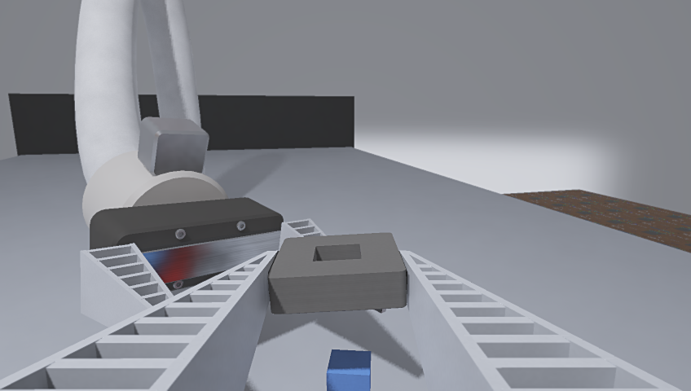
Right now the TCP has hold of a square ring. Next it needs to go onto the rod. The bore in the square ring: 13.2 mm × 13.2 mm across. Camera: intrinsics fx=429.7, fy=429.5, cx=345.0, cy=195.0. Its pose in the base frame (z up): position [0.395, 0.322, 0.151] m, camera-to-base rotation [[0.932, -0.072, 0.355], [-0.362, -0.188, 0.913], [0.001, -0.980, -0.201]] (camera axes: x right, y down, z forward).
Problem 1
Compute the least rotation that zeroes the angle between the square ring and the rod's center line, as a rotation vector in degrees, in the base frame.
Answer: [2, 3, 0]
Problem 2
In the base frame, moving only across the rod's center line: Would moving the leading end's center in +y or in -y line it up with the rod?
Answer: -y
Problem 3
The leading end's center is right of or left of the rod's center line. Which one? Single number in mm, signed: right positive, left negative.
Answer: -3.0
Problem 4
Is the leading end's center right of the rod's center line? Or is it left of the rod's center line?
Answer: left
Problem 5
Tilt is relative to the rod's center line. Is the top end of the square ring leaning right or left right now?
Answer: Left
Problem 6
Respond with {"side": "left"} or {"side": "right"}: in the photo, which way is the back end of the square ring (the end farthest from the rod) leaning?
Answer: {"side": "left"}
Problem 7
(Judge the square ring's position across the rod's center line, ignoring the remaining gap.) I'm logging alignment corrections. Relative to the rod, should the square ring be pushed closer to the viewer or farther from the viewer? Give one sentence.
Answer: It should be pushed closer to the viewer.
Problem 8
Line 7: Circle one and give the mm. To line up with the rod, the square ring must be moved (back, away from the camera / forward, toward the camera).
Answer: Forward, toward the camera, 2.1 mm
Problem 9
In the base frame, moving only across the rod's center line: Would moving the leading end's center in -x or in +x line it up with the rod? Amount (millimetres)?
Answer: +x, 2.0 mm
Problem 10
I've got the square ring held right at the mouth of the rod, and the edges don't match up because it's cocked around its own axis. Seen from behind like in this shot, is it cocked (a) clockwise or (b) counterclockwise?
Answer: b
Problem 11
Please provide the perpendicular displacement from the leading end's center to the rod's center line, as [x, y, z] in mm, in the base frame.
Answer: [2.0, -3.1, 0.0]
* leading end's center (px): (339, 284)
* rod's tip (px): (349, 361)
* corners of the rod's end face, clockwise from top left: (331, 349), (371, 351), (369, 375), (326, 372)
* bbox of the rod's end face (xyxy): [326, 349, 371, 375]
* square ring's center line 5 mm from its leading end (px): (338, 268)
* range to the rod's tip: 13.5 cm
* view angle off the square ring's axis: 67 deg
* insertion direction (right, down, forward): [0.00, 0.98, 0.20]
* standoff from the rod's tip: 23.3 mm
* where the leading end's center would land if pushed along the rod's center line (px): (339, 357)
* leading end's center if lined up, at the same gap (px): (349, 287)
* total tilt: 3 deg
